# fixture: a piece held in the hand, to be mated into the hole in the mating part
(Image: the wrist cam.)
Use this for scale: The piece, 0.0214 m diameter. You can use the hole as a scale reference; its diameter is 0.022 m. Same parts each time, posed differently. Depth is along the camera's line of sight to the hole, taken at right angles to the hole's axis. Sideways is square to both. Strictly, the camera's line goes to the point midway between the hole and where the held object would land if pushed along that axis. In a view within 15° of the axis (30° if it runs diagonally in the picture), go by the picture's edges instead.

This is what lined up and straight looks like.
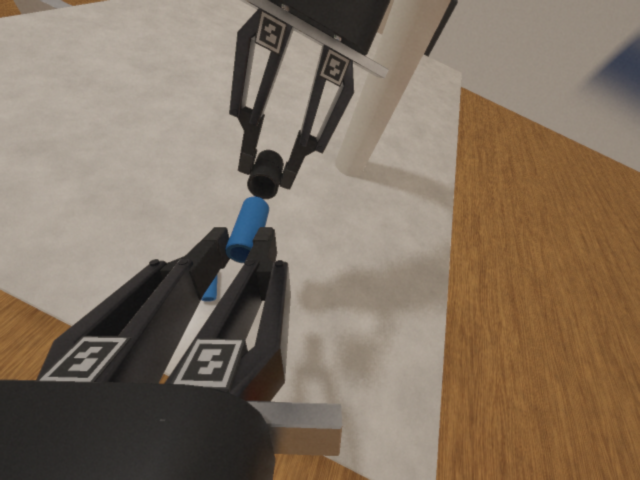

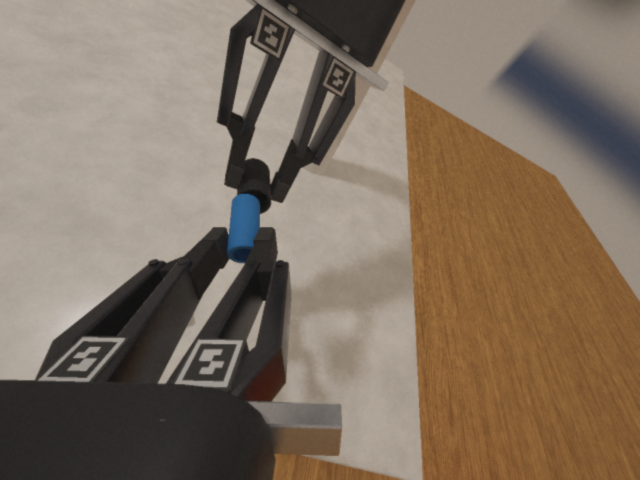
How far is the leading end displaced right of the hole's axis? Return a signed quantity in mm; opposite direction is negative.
-6.3
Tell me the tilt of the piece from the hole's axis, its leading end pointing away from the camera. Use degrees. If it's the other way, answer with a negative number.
-3
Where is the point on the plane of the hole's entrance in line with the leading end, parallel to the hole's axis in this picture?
(245, 202)
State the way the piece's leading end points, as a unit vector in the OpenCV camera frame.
[-0.15, -0.79, 0.60]
